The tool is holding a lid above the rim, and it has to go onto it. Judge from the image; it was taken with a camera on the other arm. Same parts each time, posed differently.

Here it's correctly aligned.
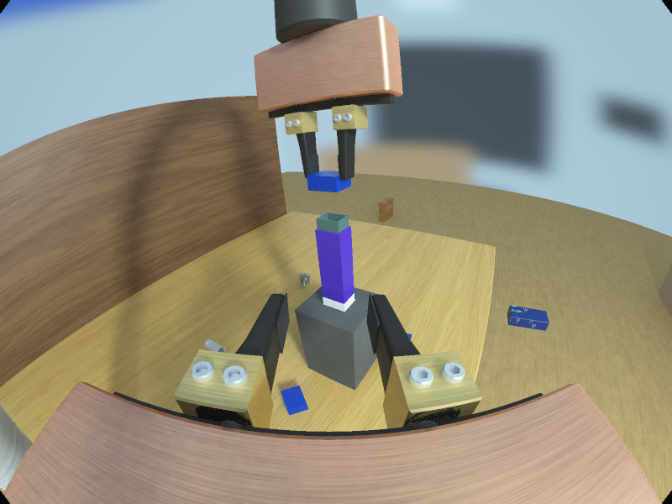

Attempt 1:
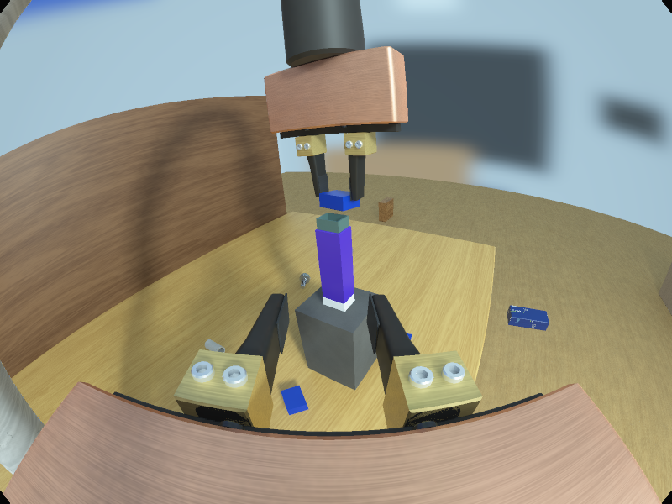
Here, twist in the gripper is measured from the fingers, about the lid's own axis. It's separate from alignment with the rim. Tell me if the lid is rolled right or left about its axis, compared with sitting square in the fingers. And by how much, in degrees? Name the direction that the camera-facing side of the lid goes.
Left, 10°
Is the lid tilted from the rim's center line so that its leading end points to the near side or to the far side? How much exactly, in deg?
Near side, 4°
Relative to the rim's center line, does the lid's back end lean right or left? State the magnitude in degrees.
Right, 2°
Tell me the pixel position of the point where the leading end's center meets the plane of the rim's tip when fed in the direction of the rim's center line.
(340, 212)

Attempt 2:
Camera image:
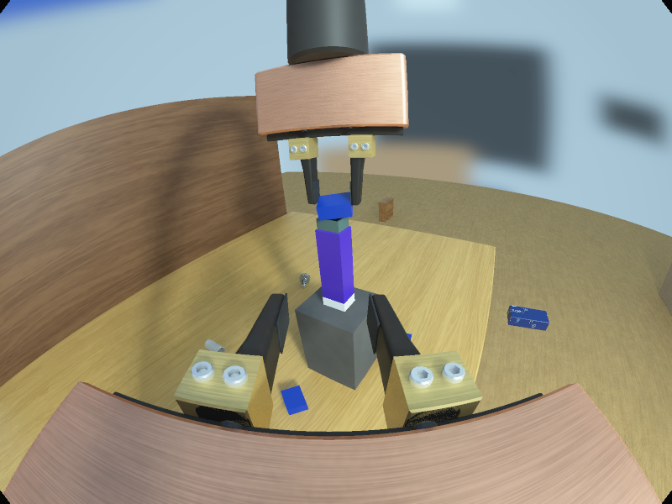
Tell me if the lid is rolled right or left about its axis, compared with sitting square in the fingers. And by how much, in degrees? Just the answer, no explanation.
Right, 11°
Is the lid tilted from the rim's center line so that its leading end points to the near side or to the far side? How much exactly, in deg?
Far side, 10°
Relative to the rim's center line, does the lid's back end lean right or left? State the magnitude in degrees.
Left, 7°
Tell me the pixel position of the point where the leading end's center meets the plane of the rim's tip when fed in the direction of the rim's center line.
(337, 216)

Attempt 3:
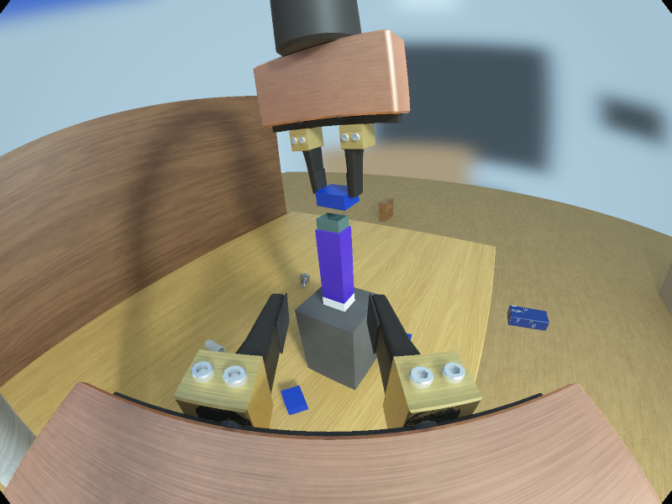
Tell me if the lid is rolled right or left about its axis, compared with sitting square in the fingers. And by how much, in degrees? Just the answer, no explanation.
Left, 2°
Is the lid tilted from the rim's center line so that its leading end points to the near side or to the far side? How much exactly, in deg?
Far side, 5°
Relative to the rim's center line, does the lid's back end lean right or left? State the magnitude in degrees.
Left, 1°
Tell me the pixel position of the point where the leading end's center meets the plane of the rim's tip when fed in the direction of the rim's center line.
(339, 216)

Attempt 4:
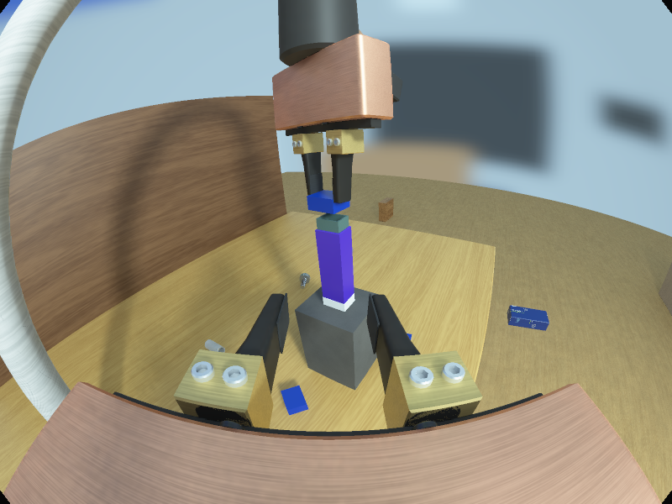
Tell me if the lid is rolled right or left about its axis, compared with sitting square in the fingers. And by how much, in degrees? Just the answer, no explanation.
Right, 14°
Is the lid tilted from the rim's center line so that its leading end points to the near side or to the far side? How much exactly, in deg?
0°
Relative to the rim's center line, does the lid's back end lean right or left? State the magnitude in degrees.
0°
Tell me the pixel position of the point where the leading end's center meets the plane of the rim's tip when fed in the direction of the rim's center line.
(329, 216)

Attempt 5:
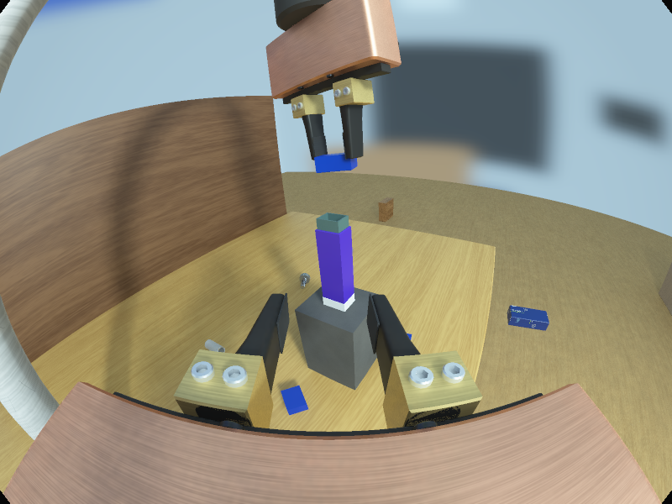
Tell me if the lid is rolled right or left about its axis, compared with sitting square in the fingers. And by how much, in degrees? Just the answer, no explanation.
Right, 32°
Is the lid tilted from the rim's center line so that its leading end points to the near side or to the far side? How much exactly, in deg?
Near side, 2°
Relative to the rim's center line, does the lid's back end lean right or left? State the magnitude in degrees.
Left, 3°
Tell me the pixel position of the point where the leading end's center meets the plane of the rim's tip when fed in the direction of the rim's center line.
(341, 218)

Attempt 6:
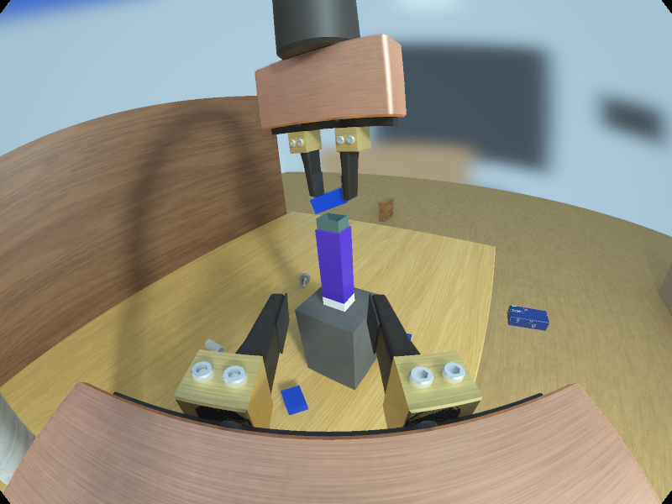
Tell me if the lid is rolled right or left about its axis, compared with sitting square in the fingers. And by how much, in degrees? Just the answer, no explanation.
Right, 24°
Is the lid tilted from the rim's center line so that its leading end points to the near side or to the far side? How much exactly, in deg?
Near side, 10°
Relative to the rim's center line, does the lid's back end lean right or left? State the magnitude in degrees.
Left, 18°
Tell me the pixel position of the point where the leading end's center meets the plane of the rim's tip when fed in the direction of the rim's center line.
(334, 217)

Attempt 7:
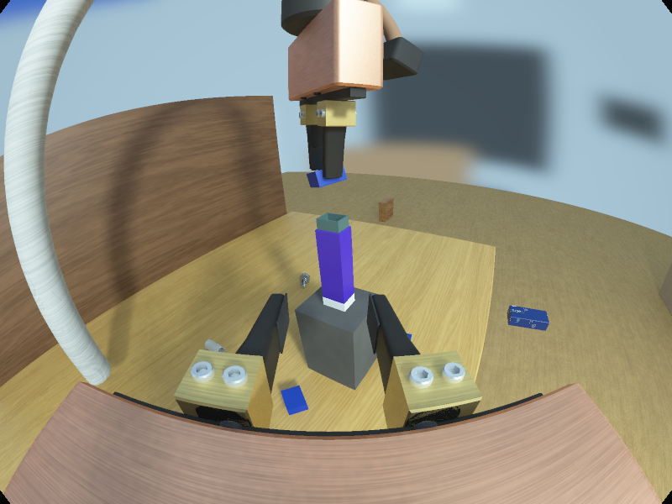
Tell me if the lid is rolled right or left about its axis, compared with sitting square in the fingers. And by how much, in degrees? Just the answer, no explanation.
Right, 1°
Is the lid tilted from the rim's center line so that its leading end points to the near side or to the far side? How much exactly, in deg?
Near side, 8°
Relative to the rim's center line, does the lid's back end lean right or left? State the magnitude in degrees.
Left, 11°
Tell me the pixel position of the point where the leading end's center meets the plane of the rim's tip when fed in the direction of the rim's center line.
(330, 218)
